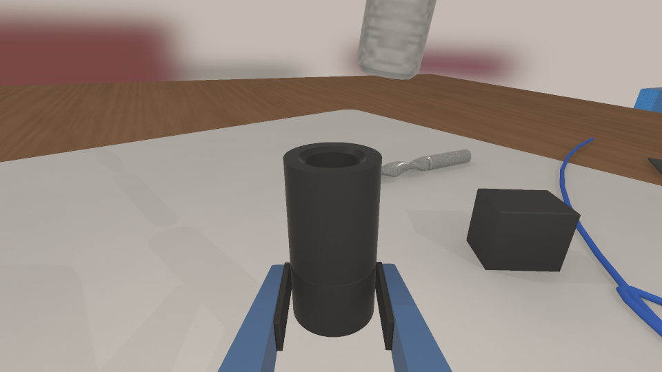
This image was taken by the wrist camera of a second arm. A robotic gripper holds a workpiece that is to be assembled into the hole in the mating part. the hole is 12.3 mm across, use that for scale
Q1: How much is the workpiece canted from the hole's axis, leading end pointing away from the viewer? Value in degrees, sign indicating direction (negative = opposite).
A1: 3
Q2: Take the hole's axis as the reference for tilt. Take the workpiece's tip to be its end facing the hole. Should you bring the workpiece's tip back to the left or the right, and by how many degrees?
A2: The right, 9°
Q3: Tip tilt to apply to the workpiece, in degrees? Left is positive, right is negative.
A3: -9°
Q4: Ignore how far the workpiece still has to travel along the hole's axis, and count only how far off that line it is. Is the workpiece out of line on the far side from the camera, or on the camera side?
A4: On the camera side, 4.1 mm.
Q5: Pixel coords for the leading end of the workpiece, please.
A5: (385, 73)
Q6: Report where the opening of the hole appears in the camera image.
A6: (332, 155)
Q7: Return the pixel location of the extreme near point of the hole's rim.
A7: (330, 165)
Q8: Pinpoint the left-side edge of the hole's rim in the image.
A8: (304, 155)
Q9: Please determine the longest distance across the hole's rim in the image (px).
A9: 57
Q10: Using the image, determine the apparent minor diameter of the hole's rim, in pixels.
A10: 18
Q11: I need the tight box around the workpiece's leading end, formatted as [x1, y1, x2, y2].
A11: [360, 68, 410, 79]
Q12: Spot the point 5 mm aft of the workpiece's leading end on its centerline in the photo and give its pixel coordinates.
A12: (391, 44)
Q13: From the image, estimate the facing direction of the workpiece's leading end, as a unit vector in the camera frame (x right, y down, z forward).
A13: [-0.14, 0.88, 0.45]
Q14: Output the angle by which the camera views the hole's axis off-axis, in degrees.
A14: 71
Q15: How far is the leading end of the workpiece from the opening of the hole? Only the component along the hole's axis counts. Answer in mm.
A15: 17.2 mm
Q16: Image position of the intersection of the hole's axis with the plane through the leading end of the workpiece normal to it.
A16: (332, 71)
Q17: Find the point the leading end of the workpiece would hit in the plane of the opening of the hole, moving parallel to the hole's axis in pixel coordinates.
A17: (380, 163)
